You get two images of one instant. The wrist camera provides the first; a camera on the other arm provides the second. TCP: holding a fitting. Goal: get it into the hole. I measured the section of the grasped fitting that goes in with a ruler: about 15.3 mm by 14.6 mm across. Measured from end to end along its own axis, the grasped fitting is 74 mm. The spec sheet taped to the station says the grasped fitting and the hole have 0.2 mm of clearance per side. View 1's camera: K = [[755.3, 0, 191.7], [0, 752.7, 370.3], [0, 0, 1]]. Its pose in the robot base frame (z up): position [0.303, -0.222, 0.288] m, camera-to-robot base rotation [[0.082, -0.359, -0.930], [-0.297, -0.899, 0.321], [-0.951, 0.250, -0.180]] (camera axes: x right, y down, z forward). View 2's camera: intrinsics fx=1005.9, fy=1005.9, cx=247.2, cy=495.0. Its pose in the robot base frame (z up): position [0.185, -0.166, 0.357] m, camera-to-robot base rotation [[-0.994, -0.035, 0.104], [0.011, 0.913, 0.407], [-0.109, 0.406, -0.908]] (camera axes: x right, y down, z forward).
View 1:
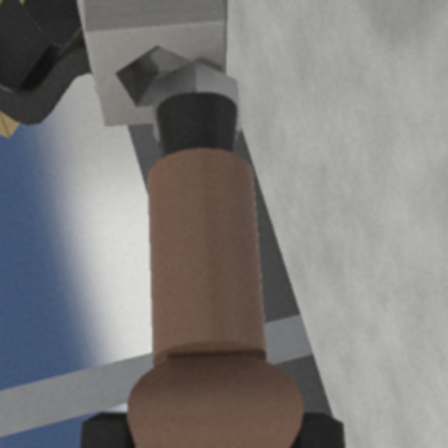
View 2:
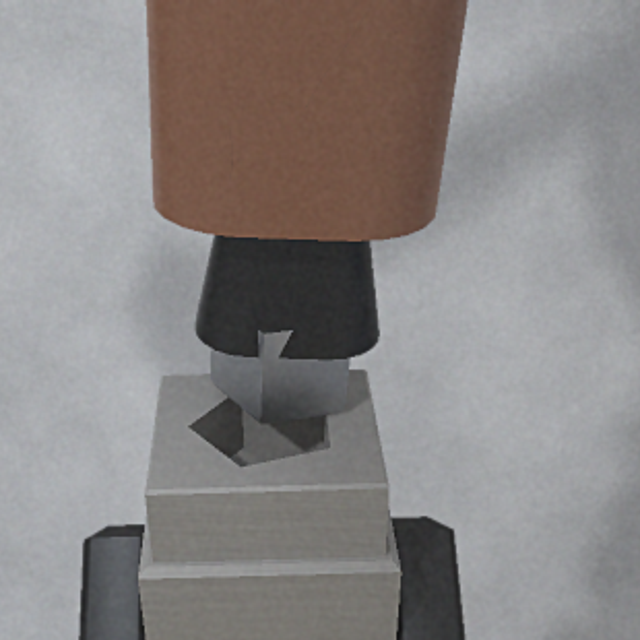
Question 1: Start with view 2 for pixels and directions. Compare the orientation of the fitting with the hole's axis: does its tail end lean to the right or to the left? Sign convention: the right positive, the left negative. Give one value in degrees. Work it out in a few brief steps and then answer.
Tip at [283, 387]
30 mm back along its center line: [299, 113]
If it were straight, that would be at [279, 109]
The difference has a component of 19.9 px to the right
At about 10.79 px/mm, that's 19.9 / 10.79 = 1.8 mm
Its tail end leans asin(1.8 / 30) = 3° that way, so its tip points to the left
Answer: 3
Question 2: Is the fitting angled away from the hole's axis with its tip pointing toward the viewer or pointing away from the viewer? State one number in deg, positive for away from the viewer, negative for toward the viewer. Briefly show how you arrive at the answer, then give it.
If it were straight, the fitting would be seen about 59° from end-on
It's seen about 57° from end-on
Its tail end leans 59 - 57 = 2° toward the viewer, so its tip points away from the viewer
Answer: 2
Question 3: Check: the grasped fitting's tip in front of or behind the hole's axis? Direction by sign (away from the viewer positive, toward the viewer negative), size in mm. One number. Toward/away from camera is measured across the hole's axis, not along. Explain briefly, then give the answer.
View 2: tip at [283, 387], hole at [264, 424]
View 1: tip at [194, 89], hole at [160, 79]
Let g be the gap along the axis, d the offset away from view 2's camera, and s the offset to the right in view 2
s ≈ 2.1 mm
In view 2 it looks 4.0 mm out along the axis: 0.84 g + 0.54 d - 0.01 s = 4.0
In view 1 it looks 6.1 mm across the axis (right is positive): 1.0 d - 0.01 s = 6.1
Solving: g = 0.9 mm, d = 6.1 mm
Answer: 6.1
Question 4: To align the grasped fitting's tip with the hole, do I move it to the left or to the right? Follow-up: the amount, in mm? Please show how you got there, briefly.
Tip at [283, 387], hole at [264, 424]
Gap along the axis ≈ 0.8 mm
Pushed straight in, it lands at [283, 394]
Its miss has a component of 19.2 px to the right
Scale that way ≈ 9.17 px/mm
Offset = 19.2 / 9.17 = 2.1 mm
Answer: 2.1 mm left
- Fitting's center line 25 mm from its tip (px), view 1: [200, 211]
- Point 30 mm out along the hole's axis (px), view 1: [171, 223]
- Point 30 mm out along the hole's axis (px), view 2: [256, 139]
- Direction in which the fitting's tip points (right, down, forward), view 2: [-0.03, 0.78, 0.63]
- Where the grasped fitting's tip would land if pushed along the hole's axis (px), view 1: [194, 85]
